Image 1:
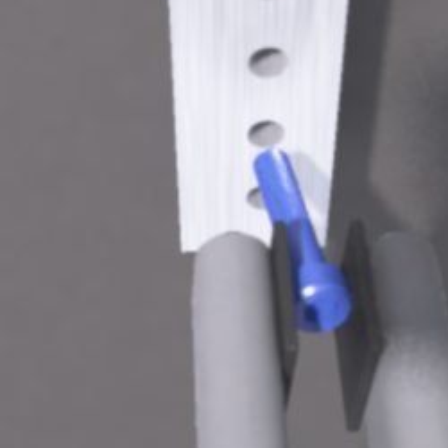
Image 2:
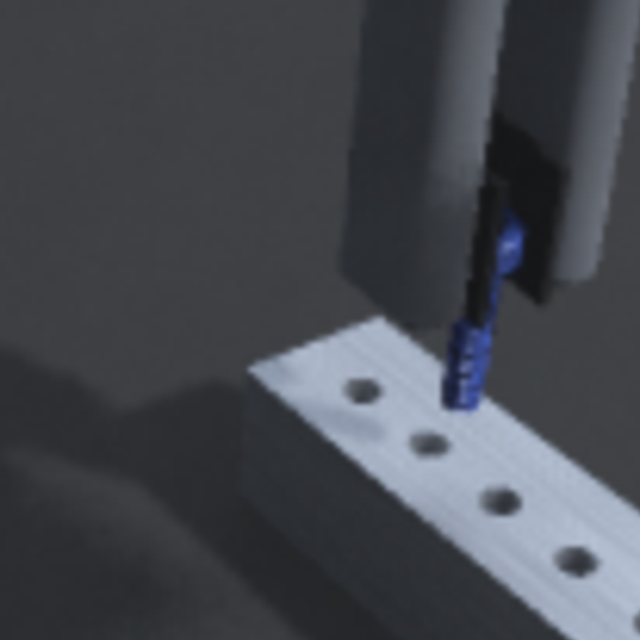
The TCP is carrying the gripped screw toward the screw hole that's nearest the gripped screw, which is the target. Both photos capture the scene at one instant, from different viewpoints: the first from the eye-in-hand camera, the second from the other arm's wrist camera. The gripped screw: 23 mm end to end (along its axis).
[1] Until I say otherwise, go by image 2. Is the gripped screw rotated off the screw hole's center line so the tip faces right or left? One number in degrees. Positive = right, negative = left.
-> -1

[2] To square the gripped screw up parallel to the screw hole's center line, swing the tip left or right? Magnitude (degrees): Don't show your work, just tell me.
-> right, 1°

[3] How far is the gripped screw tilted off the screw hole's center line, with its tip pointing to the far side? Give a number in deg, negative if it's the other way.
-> 11

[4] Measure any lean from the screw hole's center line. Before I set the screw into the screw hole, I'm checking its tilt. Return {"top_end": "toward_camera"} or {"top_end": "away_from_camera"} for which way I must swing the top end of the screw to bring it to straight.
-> {"top_end": "away_from_camera"}

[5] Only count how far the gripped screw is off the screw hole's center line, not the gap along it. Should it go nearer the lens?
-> No

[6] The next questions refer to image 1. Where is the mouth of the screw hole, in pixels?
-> [266, 134]

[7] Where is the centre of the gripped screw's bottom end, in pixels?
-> [270, 162]

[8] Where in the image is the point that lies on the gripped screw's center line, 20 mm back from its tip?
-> [313, 288]

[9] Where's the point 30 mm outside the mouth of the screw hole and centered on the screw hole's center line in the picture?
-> [287, 354]

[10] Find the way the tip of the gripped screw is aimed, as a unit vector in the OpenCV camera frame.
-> [-0.12, -0.65, 0.75]

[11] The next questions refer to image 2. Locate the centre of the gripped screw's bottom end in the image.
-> [459, 400]

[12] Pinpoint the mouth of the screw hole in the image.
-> [428, 444]

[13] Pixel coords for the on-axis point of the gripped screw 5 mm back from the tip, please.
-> [465, 365]

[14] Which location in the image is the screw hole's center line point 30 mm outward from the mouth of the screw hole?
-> [463, 183]

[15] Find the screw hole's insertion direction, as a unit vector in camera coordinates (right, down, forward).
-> [-0.11, 0.87, 0.49]

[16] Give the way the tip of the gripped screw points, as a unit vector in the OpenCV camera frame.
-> [-0.11, 0.75, 0.65]

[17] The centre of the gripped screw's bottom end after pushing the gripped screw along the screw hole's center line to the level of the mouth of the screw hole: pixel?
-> [451, 461]

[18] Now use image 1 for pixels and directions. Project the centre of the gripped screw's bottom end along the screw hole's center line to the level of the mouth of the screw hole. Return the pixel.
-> [265, 113]
